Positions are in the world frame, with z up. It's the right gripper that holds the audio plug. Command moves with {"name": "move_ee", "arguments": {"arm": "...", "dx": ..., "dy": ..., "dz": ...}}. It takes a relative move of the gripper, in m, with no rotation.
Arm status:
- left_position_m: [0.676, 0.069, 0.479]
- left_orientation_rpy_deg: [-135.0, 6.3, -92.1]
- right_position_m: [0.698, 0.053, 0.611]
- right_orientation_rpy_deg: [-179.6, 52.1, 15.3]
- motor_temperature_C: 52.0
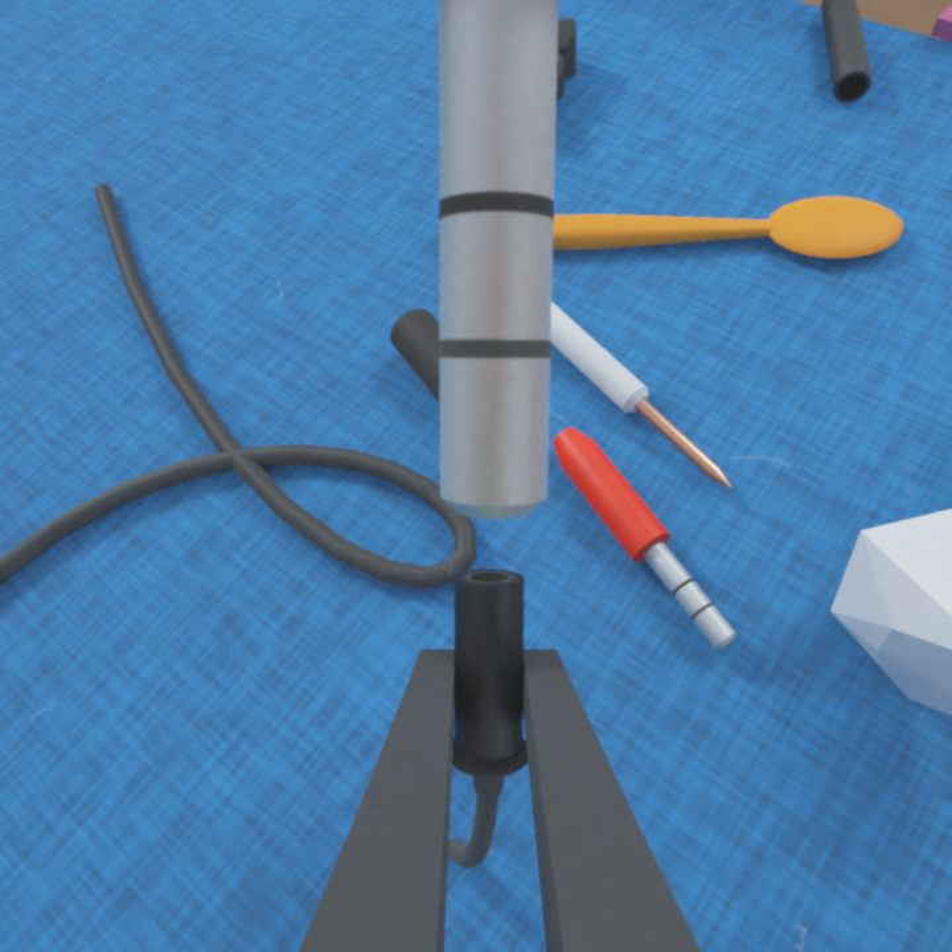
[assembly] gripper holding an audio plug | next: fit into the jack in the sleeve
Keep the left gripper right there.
{"name": "move_ee", "arguments": {"arm": "left", "dx": 0.000, "dy": 0.000, "dz": 0.000}}
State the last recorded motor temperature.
52.0 C
